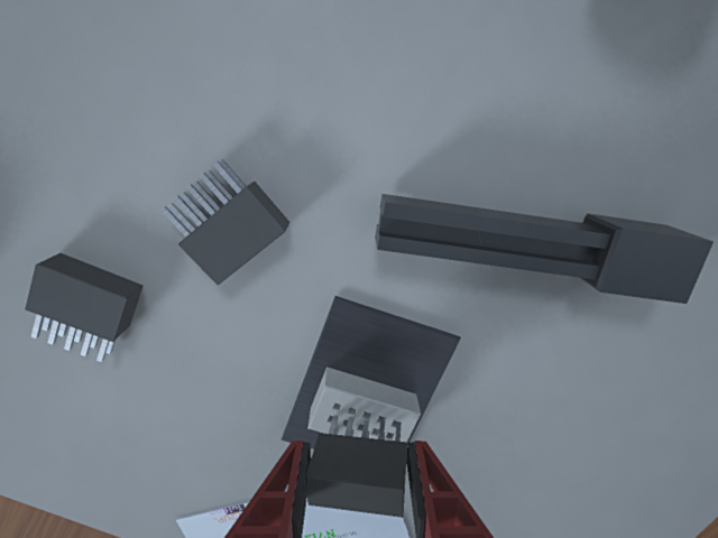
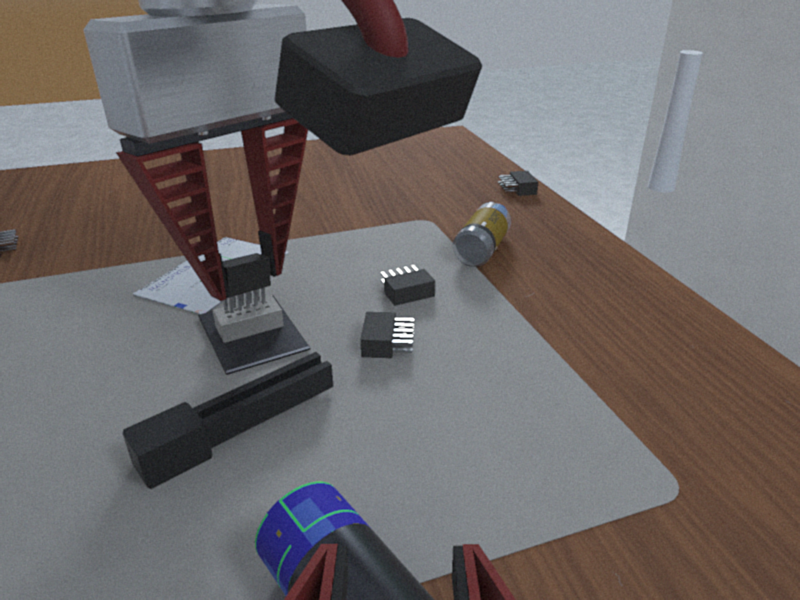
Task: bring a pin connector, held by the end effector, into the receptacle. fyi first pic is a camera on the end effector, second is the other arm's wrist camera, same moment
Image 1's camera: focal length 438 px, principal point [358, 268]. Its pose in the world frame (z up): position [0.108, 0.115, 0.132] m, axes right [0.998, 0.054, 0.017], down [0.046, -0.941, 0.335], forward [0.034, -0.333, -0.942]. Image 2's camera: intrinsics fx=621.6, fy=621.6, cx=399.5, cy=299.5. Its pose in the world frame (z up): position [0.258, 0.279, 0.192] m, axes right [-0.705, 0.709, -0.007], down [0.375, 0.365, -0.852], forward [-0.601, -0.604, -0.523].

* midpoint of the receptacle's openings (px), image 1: [364, 421]
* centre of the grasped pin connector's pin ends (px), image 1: [367, 426]
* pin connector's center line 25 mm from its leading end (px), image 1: [355, 493]
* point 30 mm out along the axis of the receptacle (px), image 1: [367, 497]
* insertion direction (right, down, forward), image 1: [-0.02, -0.33, 0.94]
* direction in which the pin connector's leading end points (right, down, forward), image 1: [0.14, -0.41, 0.90]
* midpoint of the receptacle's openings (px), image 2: [247, 309]
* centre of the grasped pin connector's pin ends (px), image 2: [245, 306]
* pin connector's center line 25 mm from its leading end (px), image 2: [242, 262]
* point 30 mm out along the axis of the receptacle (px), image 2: [239, 259]
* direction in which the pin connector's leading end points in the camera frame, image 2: [-0.04, 0.93, 0.37]
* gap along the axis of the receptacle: 2 mm
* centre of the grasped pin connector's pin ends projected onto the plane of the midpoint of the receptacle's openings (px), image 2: [245, 309]
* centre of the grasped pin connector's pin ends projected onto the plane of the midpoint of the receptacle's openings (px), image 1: [366, 421]

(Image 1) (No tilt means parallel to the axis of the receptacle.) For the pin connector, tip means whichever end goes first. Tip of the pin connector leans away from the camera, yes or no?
No

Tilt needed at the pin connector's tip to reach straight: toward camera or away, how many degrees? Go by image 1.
Away, 4°

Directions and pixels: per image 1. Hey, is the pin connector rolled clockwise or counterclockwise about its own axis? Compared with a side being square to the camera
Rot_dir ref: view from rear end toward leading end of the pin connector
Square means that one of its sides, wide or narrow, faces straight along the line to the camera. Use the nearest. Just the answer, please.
counterclockwise

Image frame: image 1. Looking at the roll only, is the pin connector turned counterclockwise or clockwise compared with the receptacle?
counterclockwise

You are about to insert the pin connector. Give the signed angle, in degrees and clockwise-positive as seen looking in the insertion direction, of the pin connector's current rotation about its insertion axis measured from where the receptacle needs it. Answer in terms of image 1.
-20°

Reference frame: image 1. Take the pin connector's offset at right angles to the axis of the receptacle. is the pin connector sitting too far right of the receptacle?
yes

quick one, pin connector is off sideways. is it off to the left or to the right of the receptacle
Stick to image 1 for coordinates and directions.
to the right

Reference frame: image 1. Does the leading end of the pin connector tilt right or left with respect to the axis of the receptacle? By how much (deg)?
right, 10 degrees

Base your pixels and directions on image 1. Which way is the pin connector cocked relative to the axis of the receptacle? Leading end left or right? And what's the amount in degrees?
right, 10 degrees

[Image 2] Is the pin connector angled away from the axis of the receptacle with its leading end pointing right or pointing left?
left

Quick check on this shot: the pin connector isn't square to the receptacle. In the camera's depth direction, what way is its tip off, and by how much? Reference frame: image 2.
Toward the camera, 9°
